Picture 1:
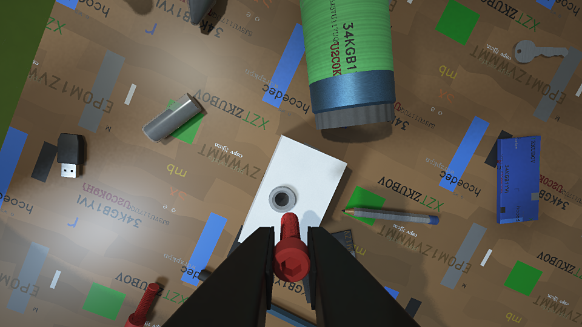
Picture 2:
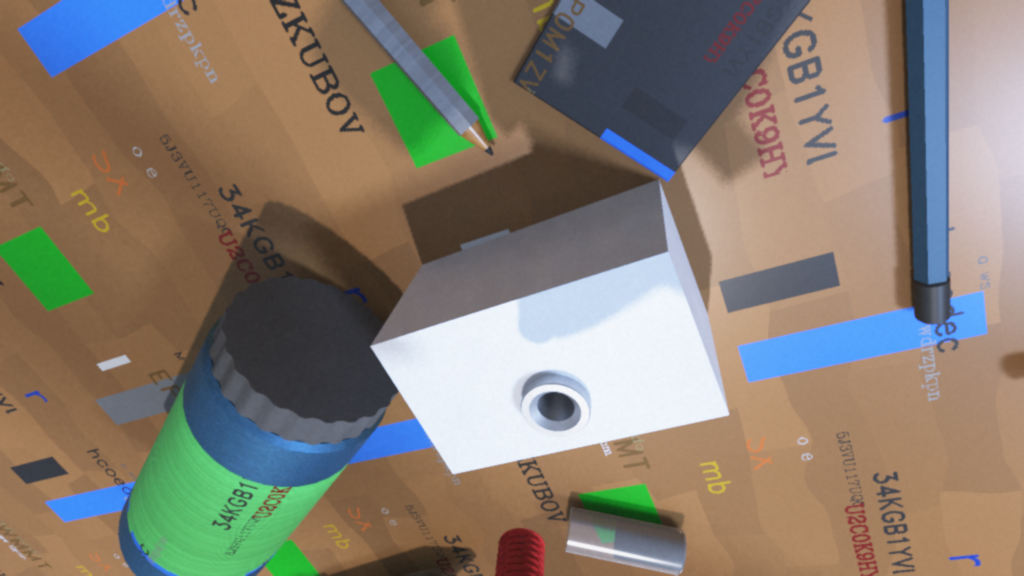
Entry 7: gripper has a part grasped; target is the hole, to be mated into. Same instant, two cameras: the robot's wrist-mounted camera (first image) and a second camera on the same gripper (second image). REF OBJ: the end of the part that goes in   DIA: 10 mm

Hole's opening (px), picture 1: (282, 200)
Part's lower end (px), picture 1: (289, 219)
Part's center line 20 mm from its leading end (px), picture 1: (290, 236)
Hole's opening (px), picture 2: (555, 411)
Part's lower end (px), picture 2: (521, 543)
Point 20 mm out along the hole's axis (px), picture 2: (546, 465)
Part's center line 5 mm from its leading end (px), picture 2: (520, 563)
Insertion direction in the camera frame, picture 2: [0.17, -0.49, 0.85]
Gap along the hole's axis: 44 mm
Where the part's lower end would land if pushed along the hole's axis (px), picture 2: (546, 404)
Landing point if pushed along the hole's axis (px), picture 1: (286, 199)

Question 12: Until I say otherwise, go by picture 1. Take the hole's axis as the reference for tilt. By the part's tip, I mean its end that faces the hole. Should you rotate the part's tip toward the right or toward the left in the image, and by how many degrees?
Toward the left, 2°

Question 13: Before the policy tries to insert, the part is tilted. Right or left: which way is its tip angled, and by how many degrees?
Right, 2 degrees

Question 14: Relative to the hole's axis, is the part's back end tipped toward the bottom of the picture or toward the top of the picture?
Down

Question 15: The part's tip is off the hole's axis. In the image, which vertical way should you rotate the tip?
Down

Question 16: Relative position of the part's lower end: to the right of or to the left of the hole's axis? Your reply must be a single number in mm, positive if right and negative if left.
3

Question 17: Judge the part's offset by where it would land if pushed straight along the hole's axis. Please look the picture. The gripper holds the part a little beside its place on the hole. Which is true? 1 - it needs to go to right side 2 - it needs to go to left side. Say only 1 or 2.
2

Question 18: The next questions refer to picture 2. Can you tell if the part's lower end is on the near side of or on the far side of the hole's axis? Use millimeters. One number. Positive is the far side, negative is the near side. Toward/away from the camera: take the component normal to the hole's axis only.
-2

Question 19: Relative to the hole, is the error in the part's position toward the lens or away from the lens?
Toward the lens
